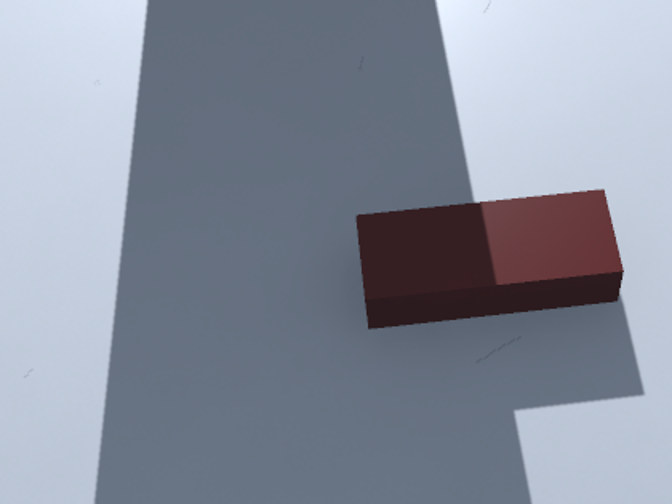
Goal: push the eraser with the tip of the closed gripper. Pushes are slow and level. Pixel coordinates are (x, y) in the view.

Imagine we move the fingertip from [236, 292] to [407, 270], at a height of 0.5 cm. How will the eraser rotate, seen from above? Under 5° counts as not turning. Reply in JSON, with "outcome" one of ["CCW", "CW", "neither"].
{"outcome": "neither"}
